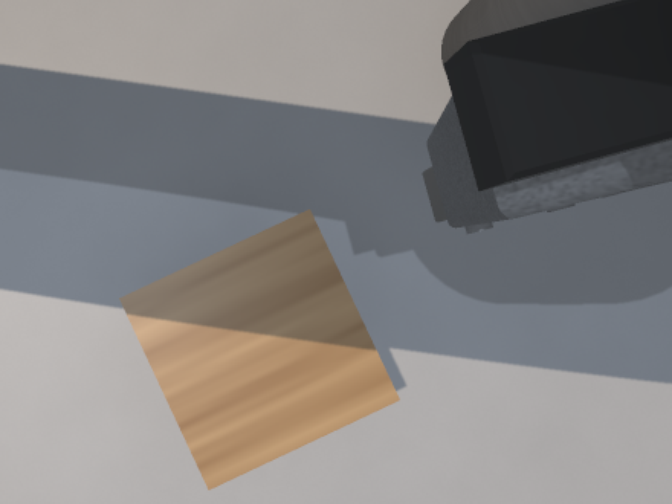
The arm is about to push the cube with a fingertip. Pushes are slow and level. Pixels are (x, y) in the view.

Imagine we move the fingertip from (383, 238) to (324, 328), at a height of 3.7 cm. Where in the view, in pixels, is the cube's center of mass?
(251, 340)

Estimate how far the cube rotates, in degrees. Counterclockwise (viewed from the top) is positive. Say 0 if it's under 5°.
-12
